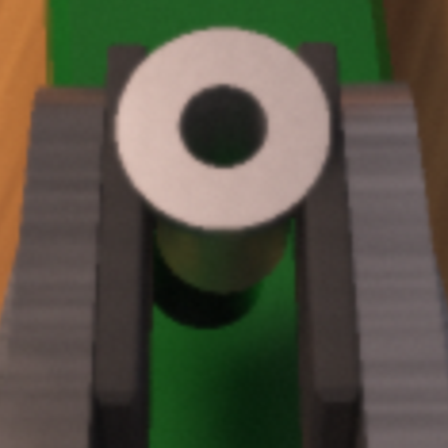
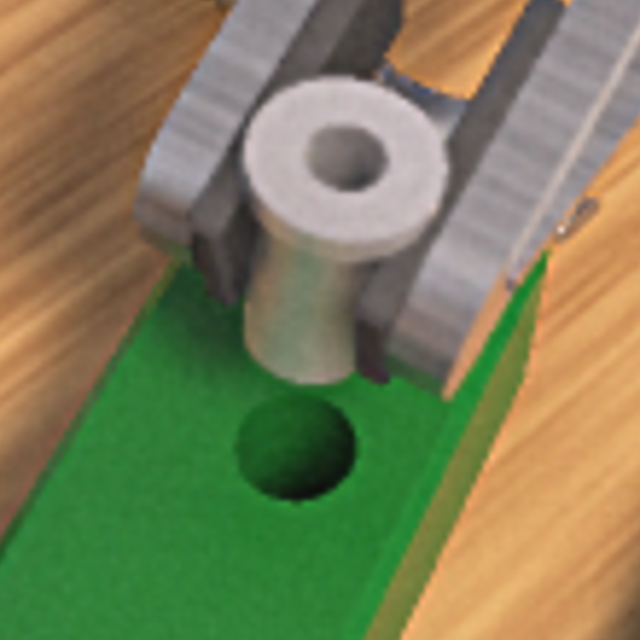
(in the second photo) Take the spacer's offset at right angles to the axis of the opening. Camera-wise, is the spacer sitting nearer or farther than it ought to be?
farther
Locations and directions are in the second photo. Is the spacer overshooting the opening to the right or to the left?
right
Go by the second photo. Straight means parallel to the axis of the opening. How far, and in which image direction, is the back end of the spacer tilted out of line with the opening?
6.4° to the right
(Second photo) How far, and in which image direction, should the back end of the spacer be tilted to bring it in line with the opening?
6.4° to the left
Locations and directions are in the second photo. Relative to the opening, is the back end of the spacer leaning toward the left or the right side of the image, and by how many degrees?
Toward the right side, 6.4 degrees
